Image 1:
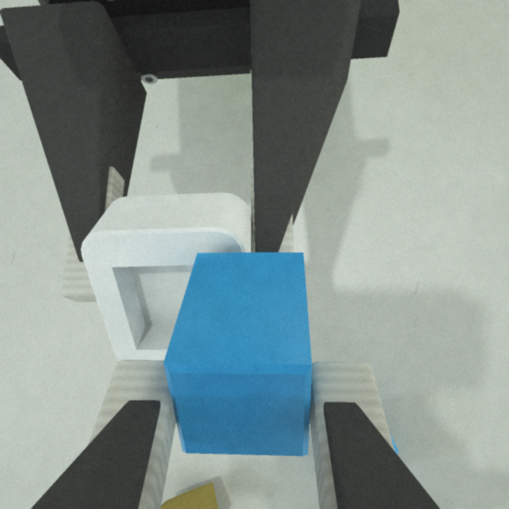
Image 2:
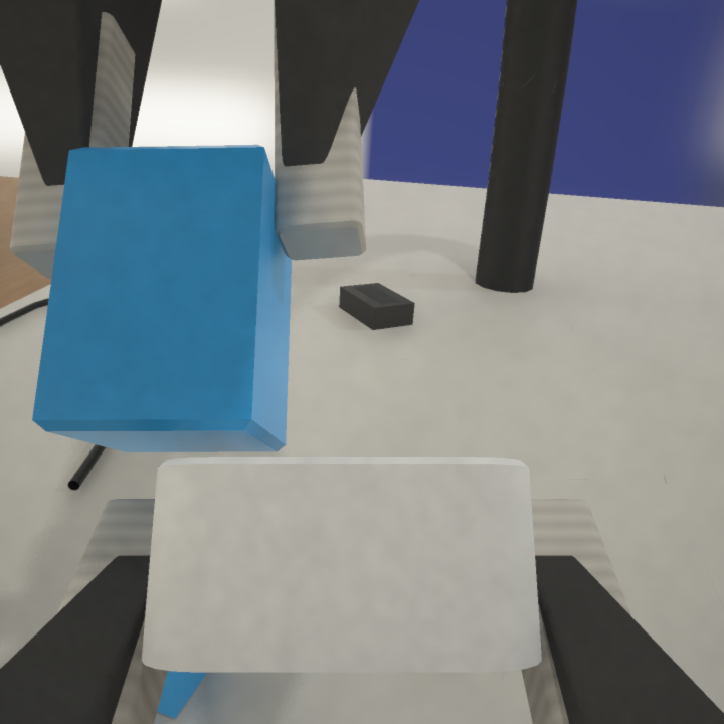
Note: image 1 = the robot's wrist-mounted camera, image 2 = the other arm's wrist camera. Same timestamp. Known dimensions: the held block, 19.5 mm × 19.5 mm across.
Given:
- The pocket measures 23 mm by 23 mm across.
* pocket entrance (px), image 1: (177, 310)
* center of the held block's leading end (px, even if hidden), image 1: (252, 291)
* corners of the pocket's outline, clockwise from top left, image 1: (111, 267), (225, 264), (236, 348), (136, 350)
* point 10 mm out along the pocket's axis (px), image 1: (166, 343)
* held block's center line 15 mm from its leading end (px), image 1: (247, 346)
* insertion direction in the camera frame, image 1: [0.05, -0.54, 0.84]
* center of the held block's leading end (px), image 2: (176, 443)
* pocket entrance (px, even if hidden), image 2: (340, 473)
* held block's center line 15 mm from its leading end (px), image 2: (187, 305)
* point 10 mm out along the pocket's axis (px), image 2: (341, 385)
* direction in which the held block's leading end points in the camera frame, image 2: [0.00, 0.97, -0.25]
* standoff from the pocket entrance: 3 mm
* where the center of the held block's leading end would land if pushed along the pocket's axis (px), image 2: (174, 468)
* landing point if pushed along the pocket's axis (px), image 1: (253, 283)

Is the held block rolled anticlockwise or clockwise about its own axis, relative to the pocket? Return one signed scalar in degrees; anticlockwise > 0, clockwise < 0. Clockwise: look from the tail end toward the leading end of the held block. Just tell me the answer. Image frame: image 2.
-2

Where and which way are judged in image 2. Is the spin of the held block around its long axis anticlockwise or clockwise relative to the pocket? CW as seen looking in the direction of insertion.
clockwise

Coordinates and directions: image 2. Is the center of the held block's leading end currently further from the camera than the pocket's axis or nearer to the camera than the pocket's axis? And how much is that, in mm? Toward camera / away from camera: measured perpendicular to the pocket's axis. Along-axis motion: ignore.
4 mm nearer

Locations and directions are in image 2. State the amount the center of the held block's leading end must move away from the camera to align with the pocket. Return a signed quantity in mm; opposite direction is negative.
4

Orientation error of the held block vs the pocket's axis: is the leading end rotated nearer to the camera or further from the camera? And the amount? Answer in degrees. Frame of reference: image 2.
0 degrees

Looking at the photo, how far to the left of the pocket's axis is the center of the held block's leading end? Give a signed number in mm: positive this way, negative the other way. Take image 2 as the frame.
17

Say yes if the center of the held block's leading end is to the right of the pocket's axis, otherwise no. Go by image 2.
no

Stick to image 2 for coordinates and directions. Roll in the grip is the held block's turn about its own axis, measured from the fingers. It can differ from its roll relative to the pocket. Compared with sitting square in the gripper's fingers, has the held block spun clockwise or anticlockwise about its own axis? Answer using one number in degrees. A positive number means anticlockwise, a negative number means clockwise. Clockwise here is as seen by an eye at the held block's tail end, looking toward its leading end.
3
